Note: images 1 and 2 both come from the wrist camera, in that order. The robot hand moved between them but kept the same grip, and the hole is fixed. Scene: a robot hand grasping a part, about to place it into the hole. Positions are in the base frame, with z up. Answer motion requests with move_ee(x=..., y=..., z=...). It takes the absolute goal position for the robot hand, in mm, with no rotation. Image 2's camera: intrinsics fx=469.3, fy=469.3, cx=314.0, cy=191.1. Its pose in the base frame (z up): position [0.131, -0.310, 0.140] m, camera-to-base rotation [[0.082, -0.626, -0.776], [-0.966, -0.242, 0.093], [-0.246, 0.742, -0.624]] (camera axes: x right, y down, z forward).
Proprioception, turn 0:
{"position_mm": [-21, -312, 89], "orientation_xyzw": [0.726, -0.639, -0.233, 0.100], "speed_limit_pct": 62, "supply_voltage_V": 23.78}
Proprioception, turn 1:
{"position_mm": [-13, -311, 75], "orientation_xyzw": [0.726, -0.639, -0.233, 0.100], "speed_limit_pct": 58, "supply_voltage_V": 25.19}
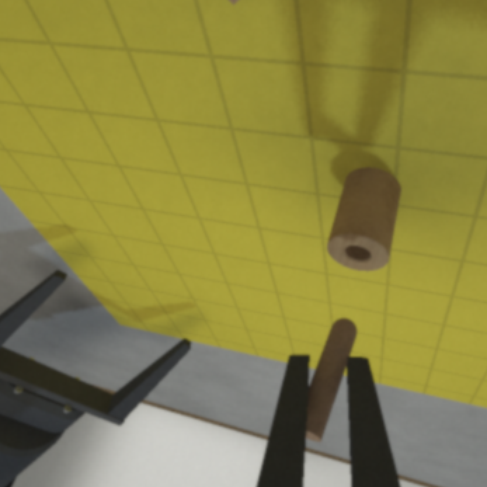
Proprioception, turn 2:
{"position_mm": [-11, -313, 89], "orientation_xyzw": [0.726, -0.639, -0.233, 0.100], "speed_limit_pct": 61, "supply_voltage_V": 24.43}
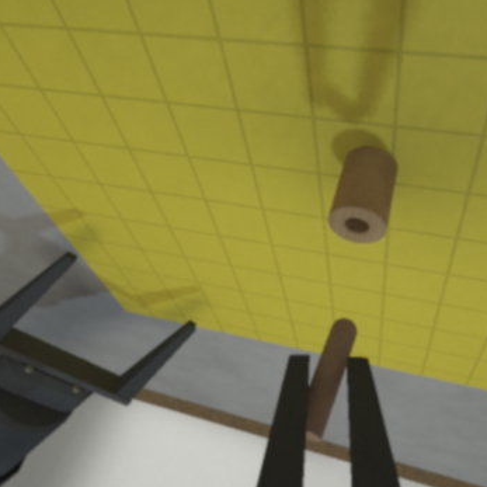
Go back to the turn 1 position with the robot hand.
move_ee(x=-13, y=-311, z=75)
